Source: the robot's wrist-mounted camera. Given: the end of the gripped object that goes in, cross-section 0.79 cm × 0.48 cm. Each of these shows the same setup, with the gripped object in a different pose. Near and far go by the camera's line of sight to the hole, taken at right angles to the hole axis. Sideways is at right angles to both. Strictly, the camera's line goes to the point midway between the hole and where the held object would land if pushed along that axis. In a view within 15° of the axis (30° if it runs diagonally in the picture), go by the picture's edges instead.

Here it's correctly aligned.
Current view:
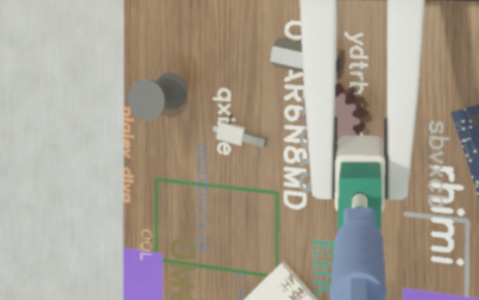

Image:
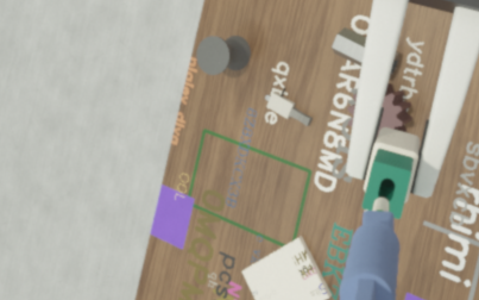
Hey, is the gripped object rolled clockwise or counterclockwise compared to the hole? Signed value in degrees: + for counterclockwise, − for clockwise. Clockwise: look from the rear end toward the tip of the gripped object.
13

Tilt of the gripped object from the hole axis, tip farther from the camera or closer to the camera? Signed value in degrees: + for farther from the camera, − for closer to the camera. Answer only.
0
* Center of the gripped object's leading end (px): [381, 209]
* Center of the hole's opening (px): [386, 190]
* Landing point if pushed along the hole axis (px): [386, 189]

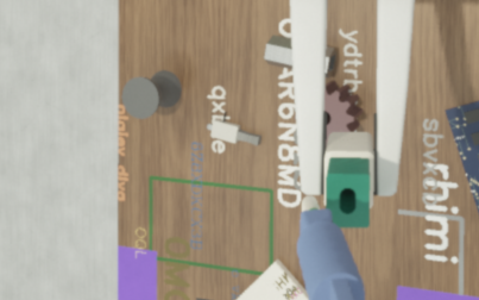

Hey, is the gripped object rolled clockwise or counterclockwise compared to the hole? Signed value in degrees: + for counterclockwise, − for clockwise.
0

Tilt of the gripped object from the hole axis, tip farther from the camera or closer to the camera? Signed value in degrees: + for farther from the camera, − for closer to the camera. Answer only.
2
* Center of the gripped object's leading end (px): [309, 207]
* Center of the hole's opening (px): [347, 201]
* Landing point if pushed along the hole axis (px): [309, 206]

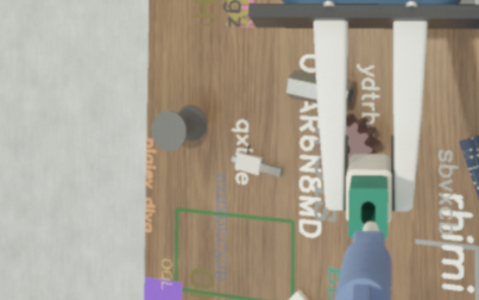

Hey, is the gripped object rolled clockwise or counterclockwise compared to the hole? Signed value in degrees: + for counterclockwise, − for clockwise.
1

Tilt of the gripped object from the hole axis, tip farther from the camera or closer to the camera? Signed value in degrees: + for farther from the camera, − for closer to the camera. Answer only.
4
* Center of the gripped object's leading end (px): [370, 234]
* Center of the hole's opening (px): [368, 213]
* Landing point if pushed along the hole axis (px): [371, 211]

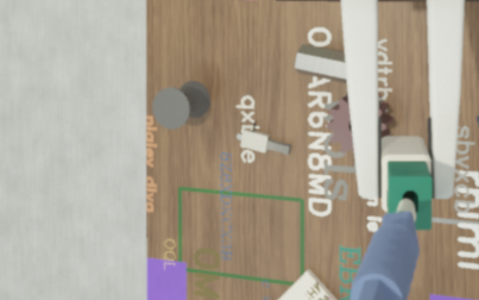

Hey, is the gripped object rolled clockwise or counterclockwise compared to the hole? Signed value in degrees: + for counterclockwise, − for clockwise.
12
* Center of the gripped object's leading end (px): [407, 211]
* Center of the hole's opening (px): [410, 203]
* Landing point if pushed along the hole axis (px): [407, 207]

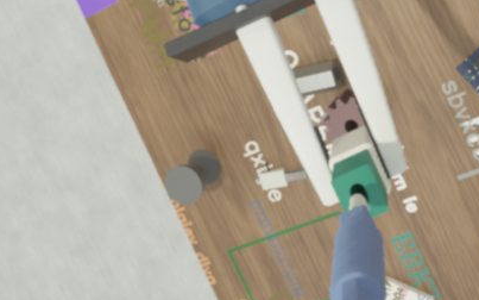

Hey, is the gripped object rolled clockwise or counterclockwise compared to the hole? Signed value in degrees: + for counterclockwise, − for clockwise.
0

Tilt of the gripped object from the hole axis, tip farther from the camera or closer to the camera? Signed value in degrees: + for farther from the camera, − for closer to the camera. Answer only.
0
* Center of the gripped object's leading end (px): [359, 205]
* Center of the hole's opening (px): [359, 195]
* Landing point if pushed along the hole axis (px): [359, 196]

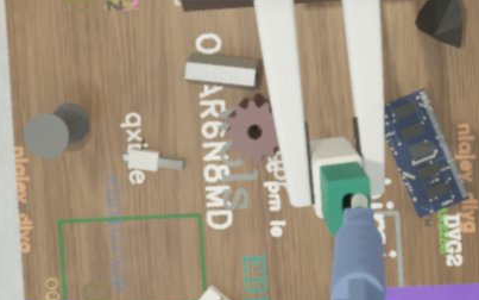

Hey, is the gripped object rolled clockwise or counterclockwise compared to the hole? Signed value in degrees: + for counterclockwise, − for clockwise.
0
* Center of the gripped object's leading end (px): [359, 205]
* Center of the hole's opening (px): [350, 205]
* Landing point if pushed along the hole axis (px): [359, 204]

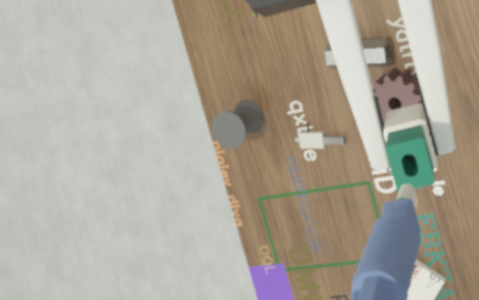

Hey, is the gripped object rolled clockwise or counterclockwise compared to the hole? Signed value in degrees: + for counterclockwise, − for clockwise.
0

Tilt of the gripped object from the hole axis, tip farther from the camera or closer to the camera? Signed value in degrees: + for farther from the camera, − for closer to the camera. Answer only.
-2
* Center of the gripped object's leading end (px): [408, 195]
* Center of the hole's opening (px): [410, 165]
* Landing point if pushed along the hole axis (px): [409, 165]
